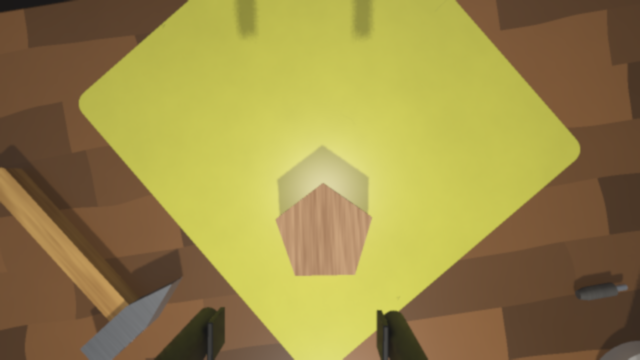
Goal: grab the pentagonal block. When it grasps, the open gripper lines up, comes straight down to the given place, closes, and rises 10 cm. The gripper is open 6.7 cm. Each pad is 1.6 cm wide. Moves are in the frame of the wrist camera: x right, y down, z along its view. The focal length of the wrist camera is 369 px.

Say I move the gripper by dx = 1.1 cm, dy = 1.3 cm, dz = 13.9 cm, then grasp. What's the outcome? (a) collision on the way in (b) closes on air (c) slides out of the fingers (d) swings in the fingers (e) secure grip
e

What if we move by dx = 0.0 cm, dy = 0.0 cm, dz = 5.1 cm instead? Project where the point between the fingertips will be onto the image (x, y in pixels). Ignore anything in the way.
(305, 291)

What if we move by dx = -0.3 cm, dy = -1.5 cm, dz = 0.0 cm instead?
(292, 291)

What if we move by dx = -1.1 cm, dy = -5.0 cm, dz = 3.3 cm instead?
(283, 207)

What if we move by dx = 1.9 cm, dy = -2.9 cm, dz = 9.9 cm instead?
(334, 231)
